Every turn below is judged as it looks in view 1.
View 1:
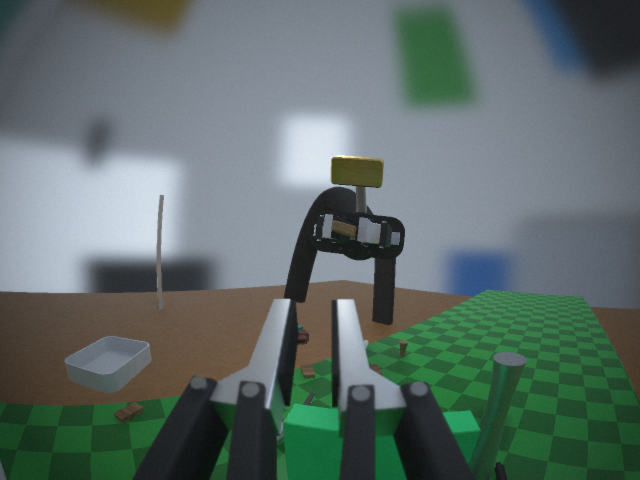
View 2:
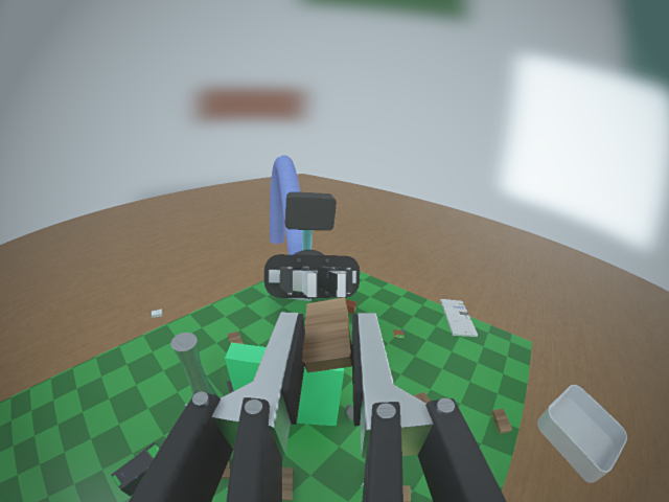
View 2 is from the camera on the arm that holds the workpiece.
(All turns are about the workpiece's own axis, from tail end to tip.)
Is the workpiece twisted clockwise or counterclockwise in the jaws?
clockwise
